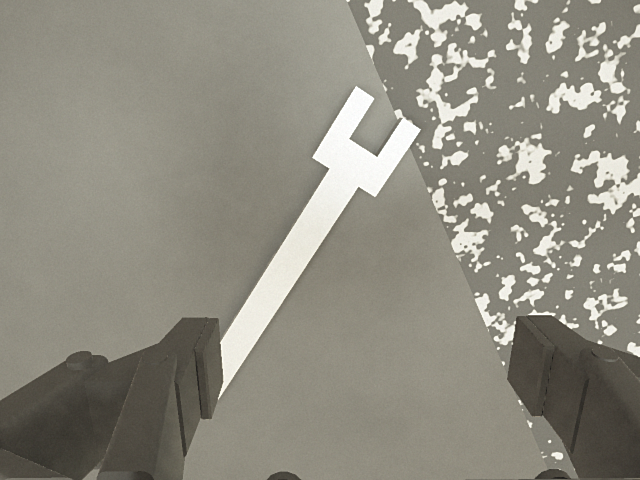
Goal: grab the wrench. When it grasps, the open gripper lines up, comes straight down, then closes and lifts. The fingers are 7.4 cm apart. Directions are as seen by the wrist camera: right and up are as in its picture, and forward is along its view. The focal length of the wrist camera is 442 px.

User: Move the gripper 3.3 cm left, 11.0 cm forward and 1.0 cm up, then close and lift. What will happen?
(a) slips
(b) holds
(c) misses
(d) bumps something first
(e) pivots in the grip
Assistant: c
